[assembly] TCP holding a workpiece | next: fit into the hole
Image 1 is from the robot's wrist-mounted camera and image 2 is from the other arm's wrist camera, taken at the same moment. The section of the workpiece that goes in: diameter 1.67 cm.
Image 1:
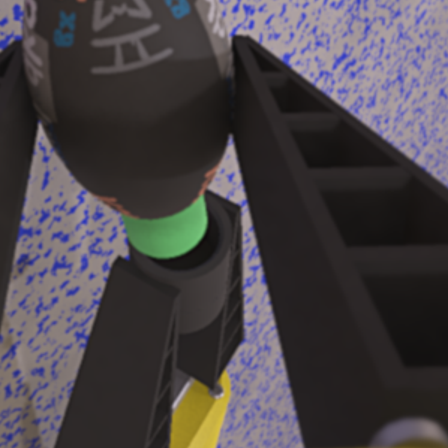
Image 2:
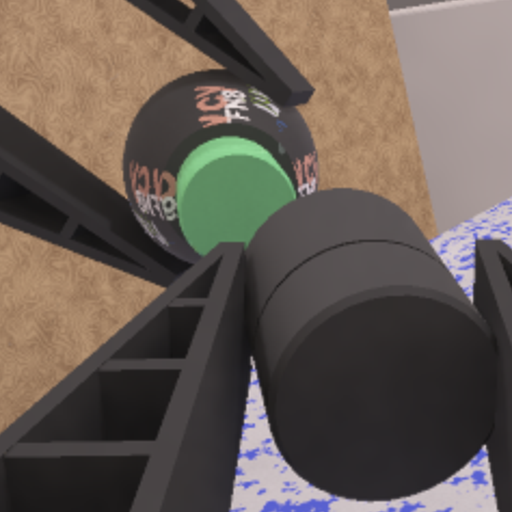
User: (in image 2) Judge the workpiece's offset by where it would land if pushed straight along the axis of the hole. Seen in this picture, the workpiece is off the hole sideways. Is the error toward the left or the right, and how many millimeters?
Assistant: Toward the left, 8.8 mm
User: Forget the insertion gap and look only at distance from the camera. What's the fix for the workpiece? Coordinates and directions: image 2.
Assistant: Move it away from the camera.
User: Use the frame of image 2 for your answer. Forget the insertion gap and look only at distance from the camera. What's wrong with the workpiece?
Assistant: Too close to the camera.
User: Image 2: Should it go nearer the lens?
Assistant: No
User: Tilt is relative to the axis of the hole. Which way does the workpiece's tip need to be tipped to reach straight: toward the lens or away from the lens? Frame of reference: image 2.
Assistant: Away from the lens, by 9°.
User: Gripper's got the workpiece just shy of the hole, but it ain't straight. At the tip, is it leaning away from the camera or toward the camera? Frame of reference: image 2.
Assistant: Toward
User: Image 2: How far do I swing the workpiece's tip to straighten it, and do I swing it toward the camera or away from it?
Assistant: 9°, away from the camera
